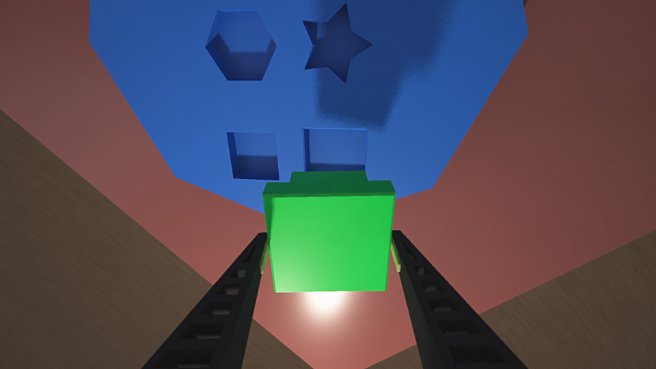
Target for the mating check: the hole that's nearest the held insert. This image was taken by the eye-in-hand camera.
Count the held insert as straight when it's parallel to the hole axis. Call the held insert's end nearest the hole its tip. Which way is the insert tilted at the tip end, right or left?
Left
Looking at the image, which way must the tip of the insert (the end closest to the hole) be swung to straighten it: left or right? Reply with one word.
right
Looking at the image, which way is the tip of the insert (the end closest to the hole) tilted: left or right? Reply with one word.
left
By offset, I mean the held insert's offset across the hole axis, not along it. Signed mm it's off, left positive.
-4 mm
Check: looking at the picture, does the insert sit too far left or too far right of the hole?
Too far right
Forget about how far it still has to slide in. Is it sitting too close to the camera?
No
